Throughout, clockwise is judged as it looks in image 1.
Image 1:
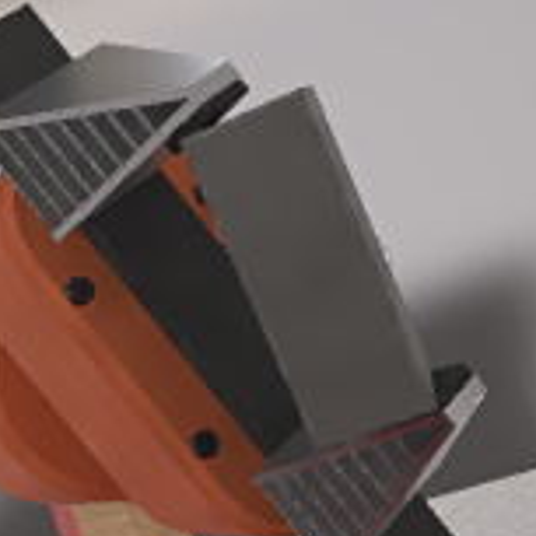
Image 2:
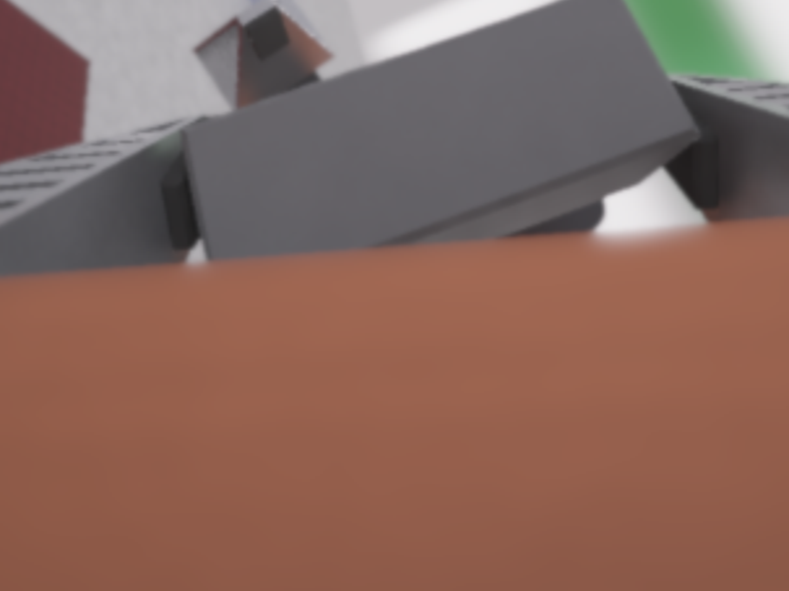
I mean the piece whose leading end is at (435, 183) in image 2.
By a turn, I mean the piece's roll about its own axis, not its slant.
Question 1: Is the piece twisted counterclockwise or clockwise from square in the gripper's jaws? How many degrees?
clockwise, 15°

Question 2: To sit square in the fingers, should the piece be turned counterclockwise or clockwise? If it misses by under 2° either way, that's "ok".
counterclockwise
